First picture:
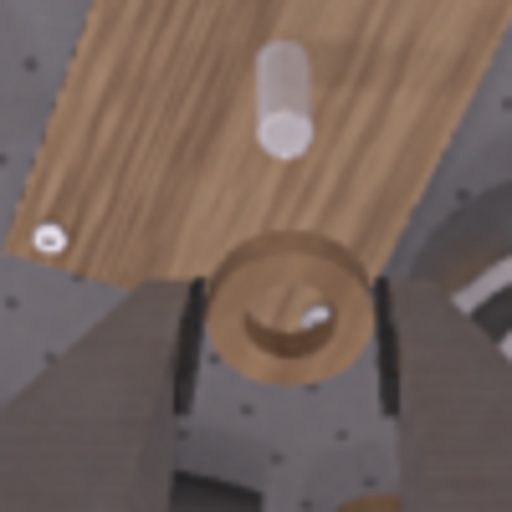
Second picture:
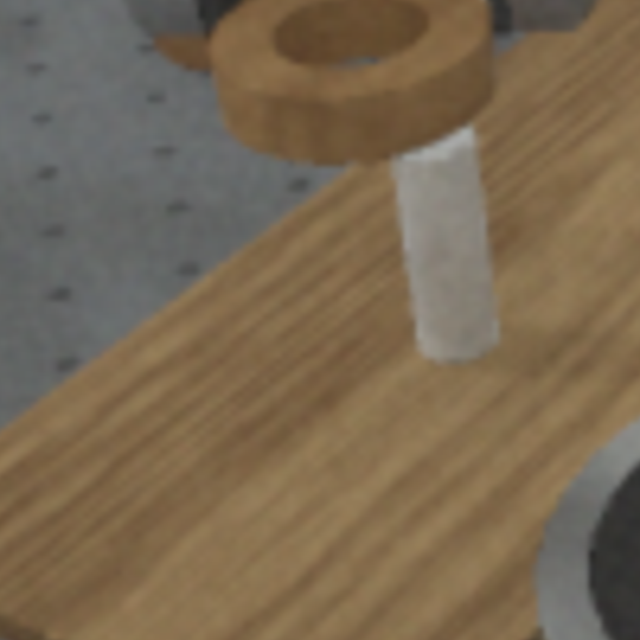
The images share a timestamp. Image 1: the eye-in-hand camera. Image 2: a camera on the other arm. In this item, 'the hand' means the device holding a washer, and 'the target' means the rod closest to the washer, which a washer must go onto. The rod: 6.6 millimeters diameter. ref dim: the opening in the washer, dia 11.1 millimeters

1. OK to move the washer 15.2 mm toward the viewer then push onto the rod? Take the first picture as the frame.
Yes. It's already straight, so go ahead.
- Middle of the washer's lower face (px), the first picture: (289, 295)
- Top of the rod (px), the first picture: (286, 136)
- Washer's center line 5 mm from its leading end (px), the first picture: (290, 320)
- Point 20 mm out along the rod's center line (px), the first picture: (289, 227)
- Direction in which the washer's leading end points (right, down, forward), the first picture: [-0.03, -0.58, 0.81]
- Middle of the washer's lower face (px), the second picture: (360, 96)
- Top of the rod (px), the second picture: (432, 135)
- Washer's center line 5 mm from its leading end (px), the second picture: (351, 33)
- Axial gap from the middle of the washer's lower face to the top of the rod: 12.0 mm
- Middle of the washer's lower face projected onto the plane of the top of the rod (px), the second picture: (381, 239)
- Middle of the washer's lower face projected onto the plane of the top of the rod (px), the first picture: (287, 239)
